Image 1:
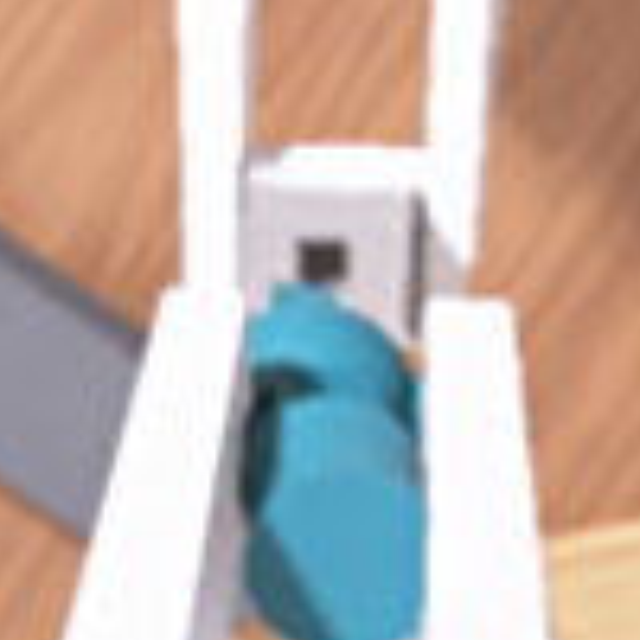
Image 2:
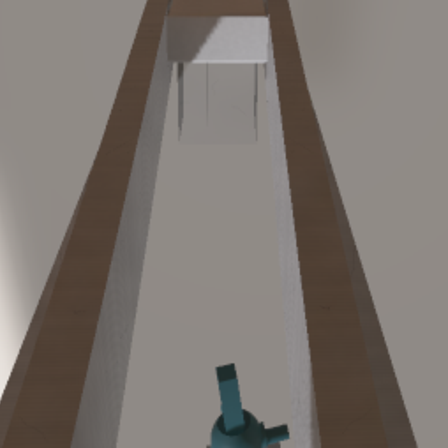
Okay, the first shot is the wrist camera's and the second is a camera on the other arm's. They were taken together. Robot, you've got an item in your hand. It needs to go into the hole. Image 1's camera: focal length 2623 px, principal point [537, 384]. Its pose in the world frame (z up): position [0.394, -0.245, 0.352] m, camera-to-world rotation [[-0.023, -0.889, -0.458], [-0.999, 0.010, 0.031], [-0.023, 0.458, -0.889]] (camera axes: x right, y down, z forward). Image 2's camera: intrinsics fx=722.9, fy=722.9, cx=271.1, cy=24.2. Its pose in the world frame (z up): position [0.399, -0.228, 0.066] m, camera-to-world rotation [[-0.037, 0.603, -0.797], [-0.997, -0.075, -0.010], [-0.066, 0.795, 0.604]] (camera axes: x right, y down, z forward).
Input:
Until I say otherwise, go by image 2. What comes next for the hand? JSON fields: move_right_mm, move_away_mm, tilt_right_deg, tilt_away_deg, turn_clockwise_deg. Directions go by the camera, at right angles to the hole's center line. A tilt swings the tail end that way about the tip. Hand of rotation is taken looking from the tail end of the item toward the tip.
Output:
{"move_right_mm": -1.6, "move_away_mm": 2.0, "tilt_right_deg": -7, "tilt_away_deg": -6, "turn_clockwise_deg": -9}
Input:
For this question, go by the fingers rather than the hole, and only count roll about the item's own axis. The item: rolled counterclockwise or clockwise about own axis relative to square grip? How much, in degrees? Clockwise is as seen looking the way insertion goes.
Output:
Can't tell exactly from this view: probably between 27.0° clockwise and 4.0° counterclockwise. A closer look or another angle would help.
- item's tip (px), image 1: [298, 315]
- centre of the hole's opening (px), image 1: [322, 265]
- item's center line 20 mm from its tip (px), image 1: [315, 399]
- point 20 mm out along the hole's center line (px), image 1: [306, 291]
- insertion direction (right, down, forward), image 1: [-0.02, -0.14, 0.99]
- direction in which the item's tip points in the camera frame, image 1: [-0.13, -0.25, 0.96]
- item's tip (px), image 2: [226, 372]
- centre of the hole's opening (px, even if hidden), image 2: [218, 127]
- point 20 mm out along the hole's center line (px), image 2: [218, 223]
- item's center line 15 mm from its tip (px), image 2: [234, 423]
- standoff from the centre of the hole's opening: 53.2 mm
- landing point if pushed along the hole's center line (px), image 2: [227, 132]
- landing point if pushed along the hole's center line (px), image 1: [343, 242]
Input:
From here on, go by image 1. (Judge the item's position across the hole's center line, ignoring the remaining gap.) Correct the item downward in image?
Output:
Yes
